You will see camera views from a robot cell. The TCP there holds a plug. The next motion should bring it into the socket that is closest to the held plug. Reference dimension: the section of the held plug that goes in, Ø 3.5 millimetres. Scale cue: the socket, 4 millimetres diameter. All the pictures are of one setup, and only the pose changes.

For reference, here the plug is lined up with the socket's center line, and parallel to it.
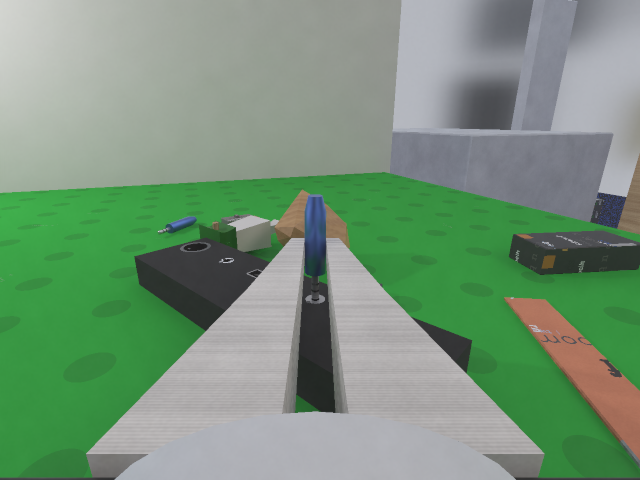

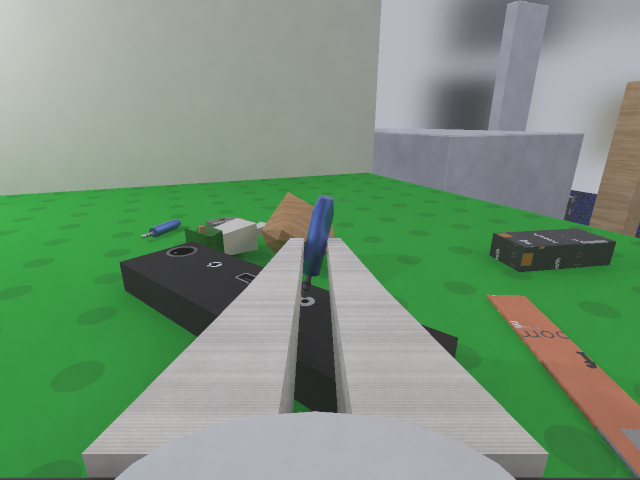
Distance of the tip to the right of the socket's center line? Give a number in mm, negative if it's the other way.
-0.4

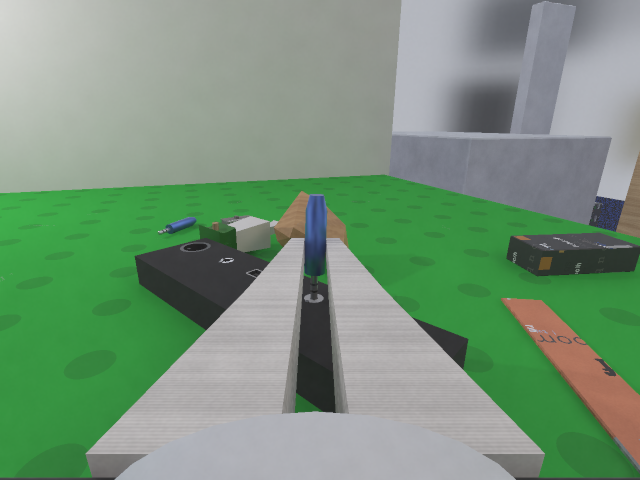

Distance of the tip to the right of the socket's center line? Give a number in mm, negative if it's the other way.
-0.1

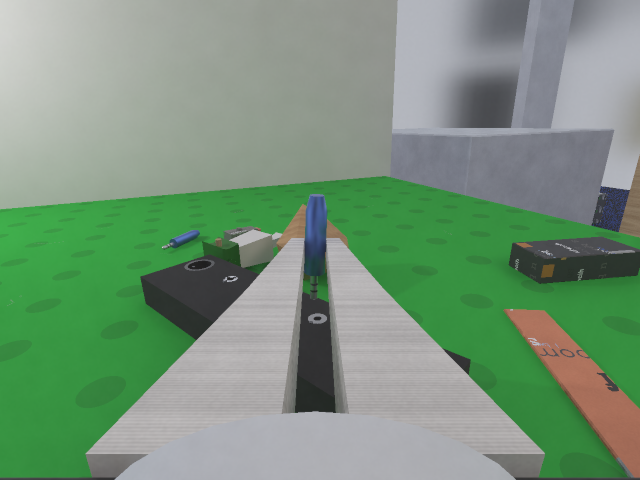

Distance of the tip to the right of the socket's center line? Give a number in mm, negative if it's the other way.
-1.6

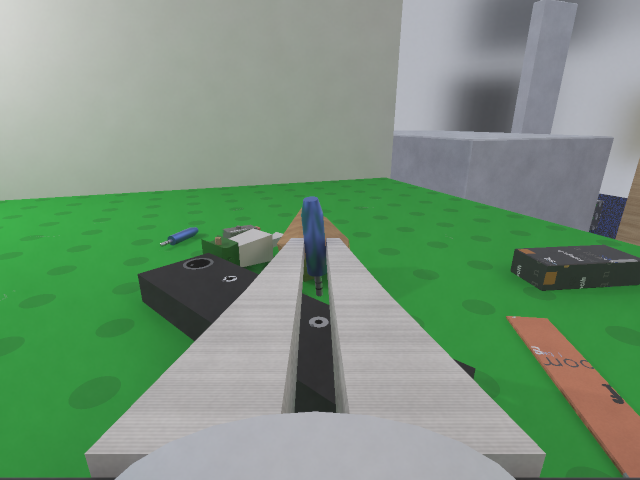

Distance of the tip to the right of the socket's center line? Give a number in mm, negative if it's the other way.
0.4

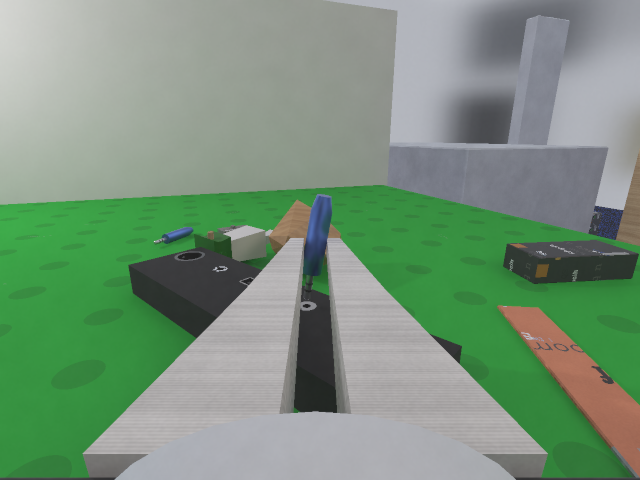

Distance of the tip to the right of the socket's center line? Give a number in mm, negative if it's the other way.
0.0

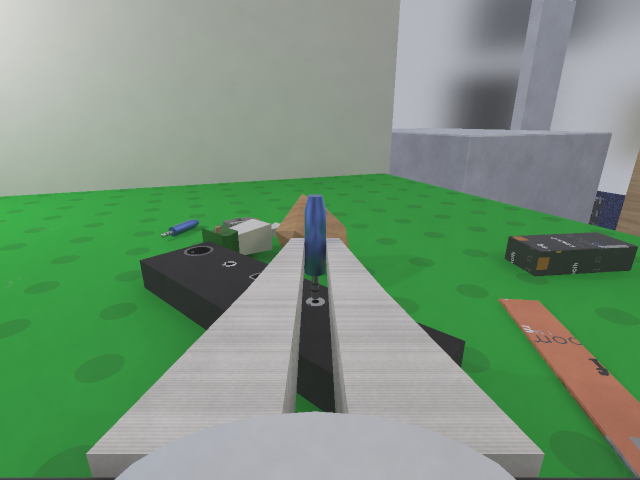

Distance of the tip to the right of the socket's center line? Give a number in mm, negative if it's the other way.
0.0

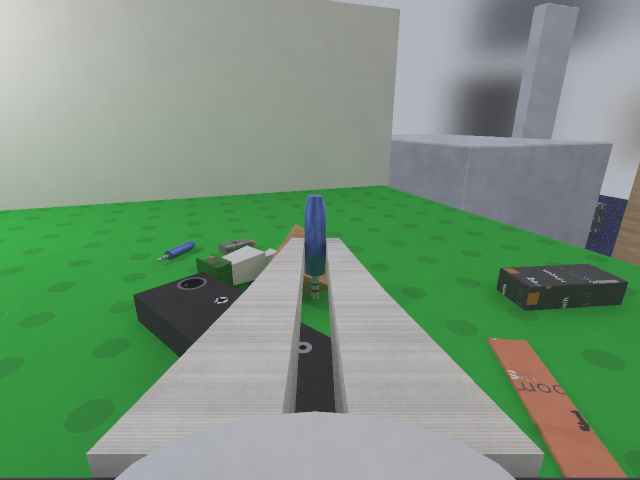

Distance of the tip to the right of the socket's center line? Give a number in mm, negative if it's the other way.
6.4
